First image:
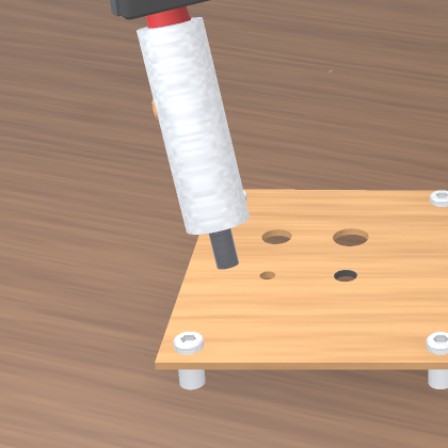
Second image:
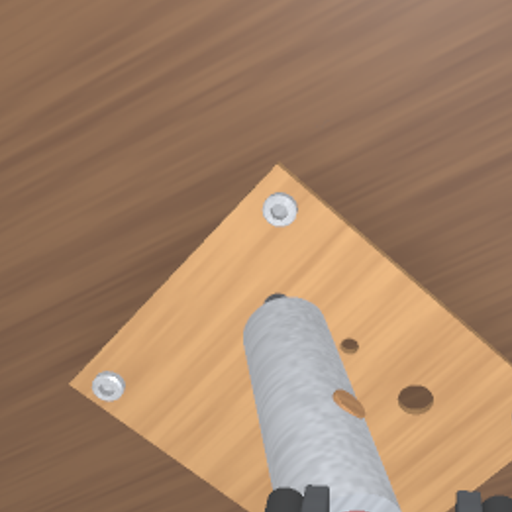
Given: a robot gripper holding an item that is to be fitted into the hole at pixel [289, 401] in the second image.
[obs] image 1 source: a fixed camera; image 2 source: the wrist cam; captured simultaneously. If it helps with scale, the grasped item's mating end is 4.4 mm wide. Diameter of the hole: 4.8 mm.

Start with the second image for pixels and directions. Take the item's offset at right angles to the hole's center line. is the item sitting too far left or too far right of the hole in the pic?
too far left
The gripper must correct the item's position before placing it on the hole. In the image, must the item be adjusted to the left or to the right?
To the right
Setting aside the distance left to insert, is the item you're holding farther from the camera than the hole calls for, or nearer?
Nearer
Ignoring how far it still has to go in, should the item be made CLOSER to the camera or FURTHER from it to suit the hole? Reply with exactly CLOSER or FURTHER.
FURTHER
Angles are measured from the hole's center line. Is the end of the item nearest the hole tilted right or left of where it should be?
left
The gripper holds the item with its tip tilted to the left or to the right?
The tip is tilted to the left.
